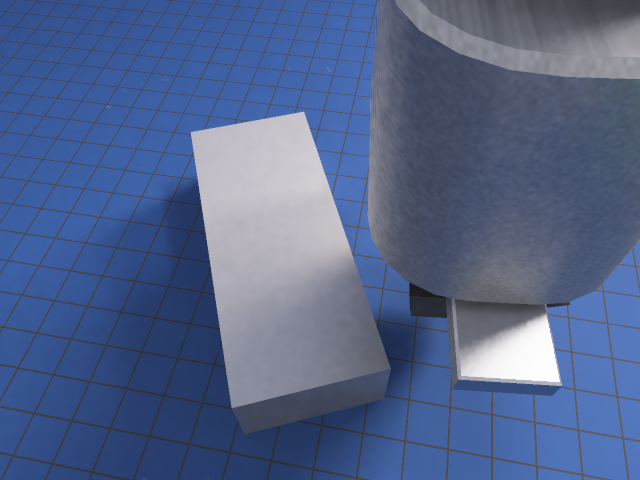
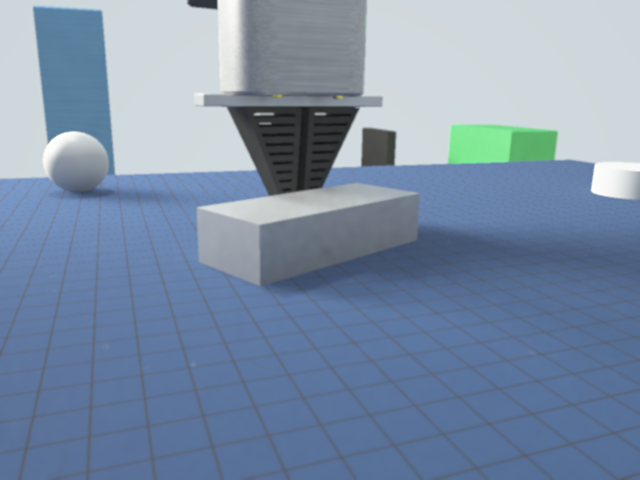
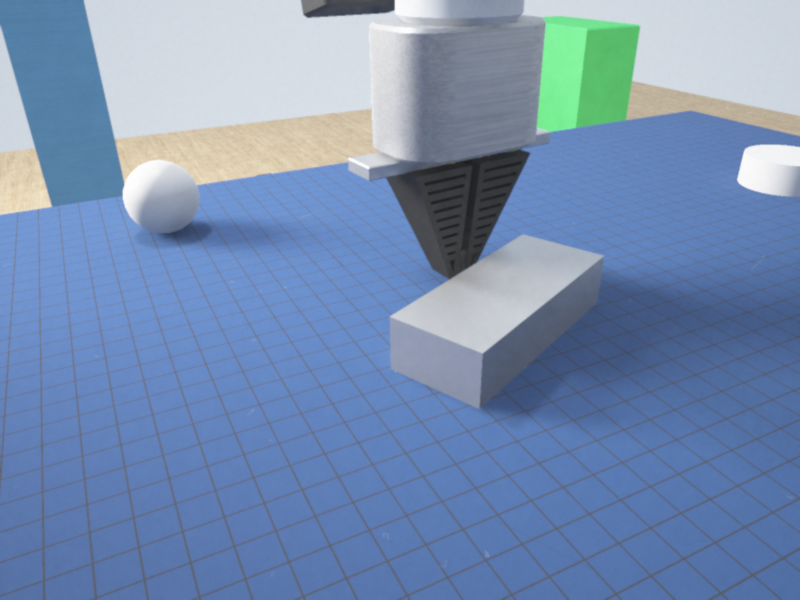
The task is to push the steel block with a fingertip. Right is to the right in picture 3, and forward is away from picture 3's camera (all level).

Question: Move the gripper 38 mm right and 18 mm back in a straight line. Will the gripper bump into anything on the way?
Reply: Yes
